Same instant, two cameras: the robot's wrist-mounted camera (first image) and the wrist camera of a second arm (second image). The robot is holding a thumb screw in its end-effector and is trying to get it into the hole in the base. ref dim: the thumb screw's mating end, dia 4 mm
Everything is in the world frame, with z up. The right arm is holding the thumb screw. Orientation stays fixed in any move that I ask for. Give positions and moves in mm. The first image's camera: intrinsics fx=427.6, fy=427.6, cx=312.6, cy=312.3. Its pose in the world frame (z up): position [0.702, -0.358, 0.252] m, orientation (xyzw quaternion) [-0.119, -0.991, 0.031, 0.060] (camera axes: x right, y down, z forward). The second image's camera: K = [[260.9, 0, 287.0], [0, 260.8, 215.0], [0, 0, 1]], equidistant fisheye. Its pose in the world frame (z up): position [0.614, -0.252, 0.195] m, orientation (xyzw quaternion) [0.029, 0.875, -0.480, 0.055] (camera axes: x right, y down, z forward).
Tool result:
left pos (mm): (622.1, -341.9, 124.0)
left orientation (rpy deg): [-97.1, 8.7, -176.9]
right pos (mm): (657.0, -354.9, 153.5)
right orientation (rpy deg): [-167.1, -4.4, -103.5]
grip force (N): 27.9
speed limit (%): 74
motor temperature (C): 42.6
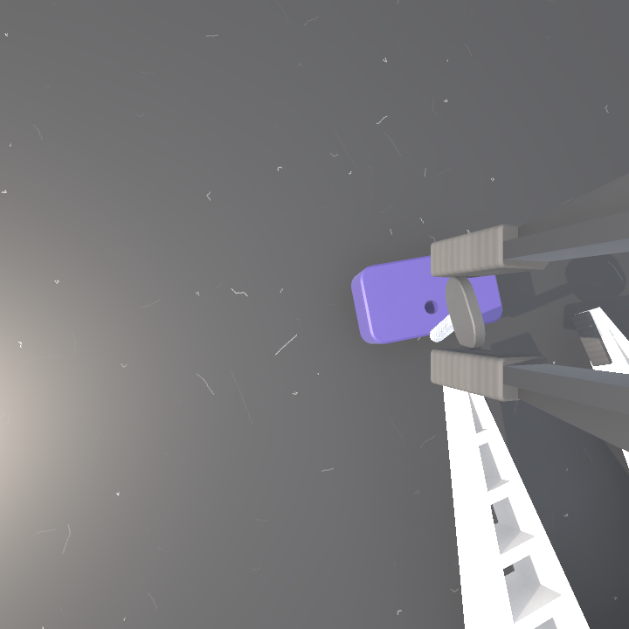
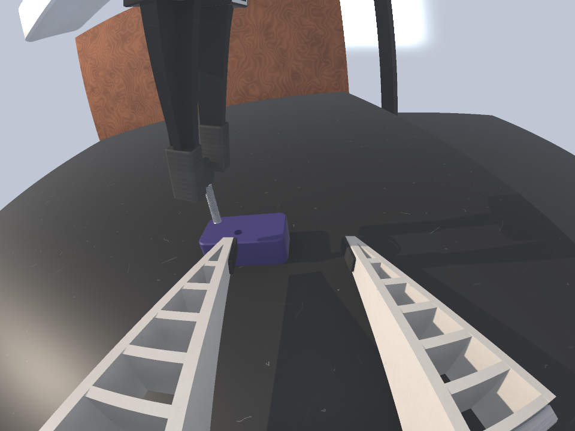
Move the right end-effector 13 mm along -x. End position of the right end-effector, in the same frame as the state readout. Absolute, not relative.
(644.0, -354.9, 153.5)
